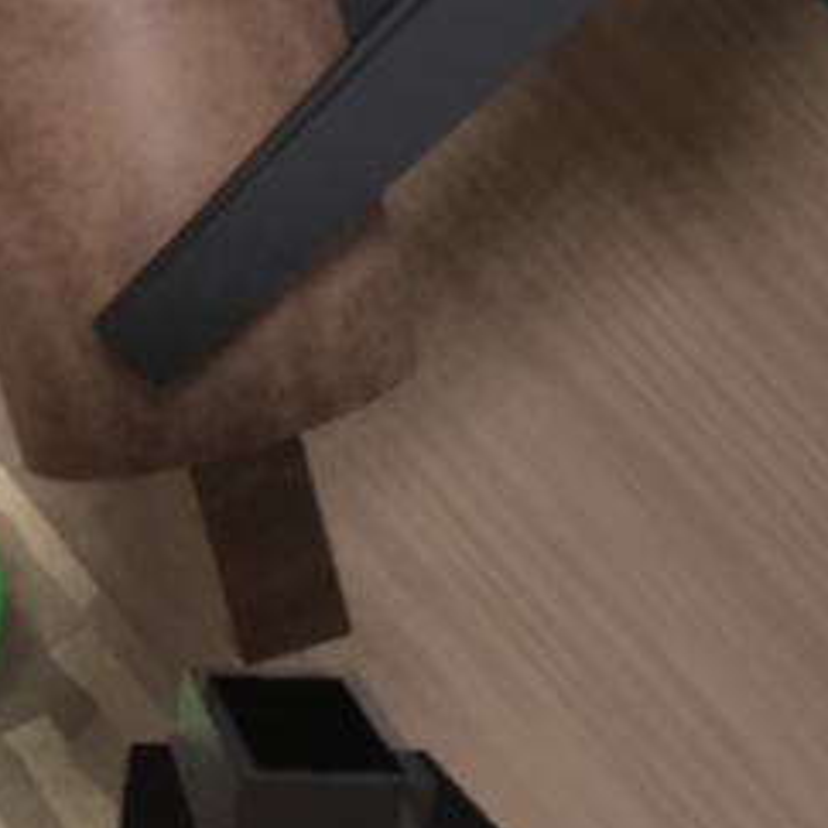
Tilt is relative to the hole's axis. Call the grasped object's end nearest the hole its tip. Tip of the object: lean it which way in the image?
Left
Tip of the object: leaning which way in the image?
Right
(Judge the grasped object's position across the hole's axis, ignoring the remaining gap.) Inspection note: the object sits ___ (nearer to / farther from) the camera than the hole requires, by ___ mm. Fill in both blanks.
Farther from, 9 mm
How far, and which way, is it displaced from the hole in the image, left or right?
3 mm left
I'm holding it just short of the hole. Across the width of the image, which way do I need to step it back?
To the right.
